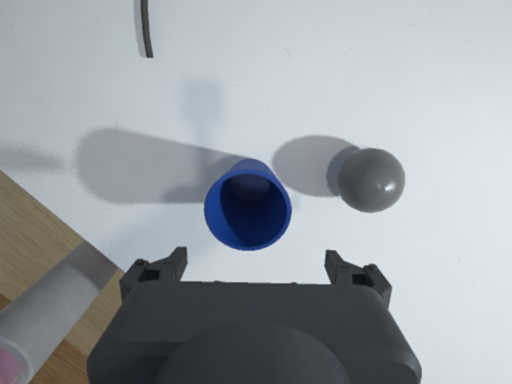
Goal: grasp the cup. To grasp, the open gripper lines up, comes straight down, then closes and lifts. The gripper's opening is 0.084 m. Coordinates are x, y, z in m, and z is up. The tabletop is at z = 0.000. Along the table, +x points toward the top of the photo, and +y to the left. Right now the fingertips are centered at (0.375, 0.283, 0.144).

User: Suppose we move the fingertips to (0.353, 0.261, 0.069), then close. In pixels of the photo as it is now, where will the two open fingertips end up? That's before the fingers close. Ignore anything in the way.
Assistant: (233, 233) and (330, 235)

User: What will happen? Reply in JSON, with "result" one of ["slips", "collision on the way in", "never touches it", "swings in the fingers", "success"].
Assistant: {"result": "collision on the way in"}

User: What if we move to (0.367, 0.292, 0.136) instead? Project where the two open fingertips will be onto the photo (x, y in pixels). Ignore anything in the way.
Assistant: (176, 259) and (306, 262)

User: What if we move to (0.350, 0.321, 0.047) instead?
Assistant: (171, 225) and (261, 227)

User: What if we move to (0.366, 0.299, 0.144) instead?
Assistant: (162, 266) and (297, 269)

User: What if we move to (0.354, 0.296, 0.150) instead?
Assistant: (166, 290) and (302, 293)

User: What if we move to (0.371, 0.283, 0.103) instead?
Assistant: (199, 232) and (313, 234)

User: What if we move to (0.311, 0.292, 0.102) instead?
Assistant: (193, 299) and (297, 301)

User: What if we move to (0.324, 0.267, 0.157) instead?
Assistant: (213, 337) and (348, 340)

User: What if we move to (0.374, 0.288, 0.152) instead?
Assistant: (176, 263) and (319, 266)
